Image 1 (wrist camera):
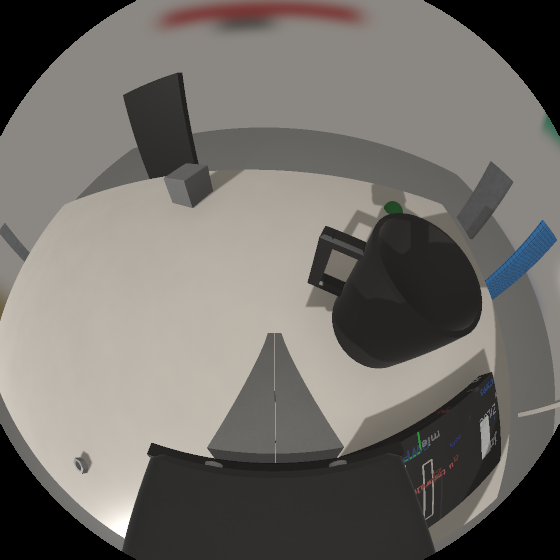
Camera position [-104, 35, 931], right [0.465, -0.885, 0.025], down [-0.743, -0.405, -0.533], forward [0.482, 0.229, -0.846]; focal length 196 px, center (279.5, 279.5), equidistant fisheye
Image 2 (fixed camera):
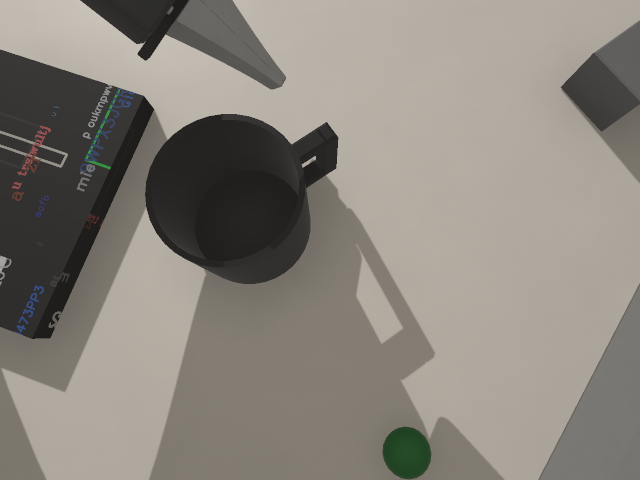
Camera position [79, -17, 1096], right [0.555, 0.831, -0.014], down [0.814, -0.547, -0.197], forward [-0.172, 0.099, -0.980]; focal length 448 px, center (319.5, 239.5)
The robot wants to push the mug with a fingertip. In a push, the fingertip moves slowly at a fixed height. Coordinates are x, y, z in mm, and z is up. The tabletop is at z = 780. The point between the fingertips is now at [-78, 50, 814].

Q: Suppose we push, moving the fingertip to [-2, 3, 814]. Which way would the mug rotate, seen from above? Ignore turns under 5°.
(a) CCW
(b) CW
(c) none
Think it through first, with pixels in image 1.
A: The push goes from [274, 341] to [373, 279].
In image 1, it goes mostly right.
The center of mass is at [390, 300].
The push's line passes above the center of mass.
Pushing right, above the center of mass, turns it clockwise.
Answer: b
